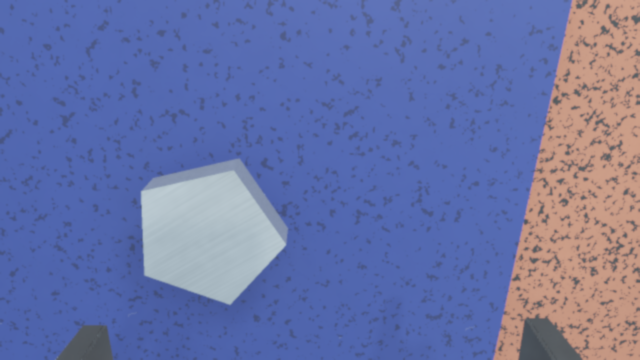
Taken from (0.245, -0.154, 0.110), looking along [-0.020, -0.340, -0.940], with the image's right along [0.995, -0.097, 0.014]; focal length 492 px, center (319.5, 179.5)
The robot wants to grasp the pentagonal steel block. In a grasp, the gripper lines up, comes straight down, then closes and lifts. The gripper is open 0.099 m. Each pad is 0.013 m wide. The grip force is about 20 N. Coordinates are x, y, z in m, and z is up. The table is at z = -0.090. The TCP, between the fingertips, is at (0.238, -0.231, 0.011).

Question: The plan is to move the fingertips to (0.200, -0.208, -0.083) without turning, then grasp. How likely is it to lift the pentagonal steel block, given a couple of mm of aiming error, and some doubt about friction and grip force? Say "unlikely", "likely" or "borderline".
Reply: unlikely
